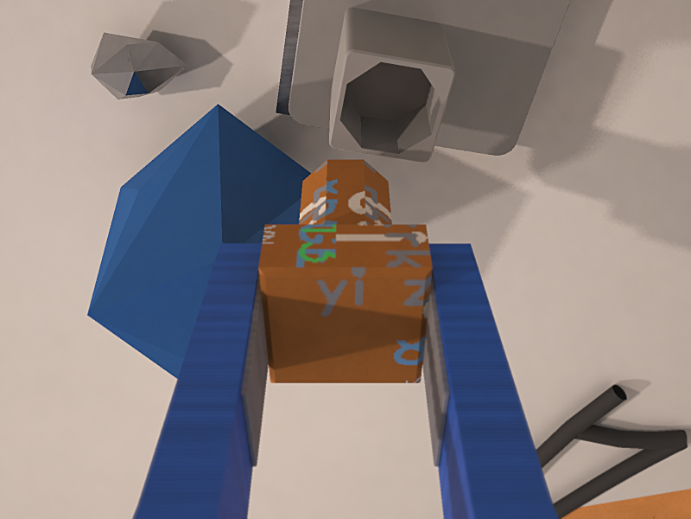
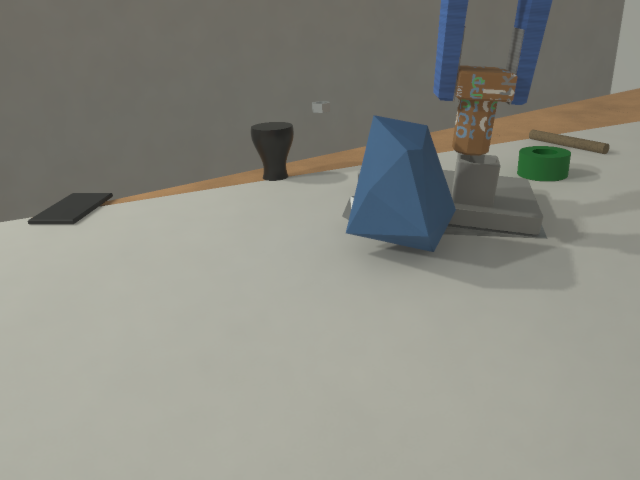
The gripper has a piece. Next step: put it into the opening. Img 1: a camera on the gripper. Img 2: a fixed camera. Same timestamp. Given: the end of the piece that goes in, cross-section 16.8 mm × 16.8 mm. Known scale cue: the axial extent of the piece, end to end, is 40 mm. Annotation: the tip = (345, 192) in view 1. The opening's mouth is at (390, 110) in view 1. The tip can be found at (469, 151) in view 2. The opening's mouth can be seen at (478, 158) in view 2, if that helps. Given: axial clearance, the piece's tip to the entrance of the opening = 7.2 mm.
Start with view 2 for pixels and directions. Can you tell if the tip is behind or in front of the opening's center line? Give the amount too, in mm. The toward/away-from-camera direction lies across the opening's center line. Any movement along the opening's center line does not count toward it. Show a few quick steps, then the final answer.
View 2: tip at (469, 151), opening at (478, 158)
View 1: tip at (345, 192), opening at (390, 110)
Let g be the gap along the axis, d the offset away from view 2's camera, and s the offset to the right in view 2
s ≈ -4.9 mm
In view 2 it looks 3.0 mm out along the axis: 0.97 g + 0.25 d = 3.0
In view 1 it looks 15.0 mm out along the axis: 0.46 g - 0.82 d + 0.33 s = 15.0
Solving: g = 7.3 mm, d = -16.2 mm
So: in front, 16.2 mm

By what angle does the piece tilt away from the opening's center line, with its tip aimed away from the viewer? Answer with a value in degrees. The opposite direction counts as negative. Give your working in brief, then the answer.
If it were straight, the piece would be seen about 76° from end-on
It's seen about 76° from end-on
Its tail end leans 76 - 76 = 0°
So: 0
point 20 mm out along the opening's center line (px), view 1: (395, 164)
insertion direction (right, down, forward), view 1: [0.00, -0.63, 0.77]
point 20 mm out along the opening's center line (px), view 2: (484, 120)
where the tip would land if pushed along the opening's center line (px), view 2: (467, 165)
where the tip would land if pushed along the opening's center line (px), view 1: (345, 173)

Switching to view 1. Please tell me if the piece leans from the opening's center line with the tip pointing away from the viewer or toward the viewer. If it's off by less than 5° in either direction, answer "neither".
neither
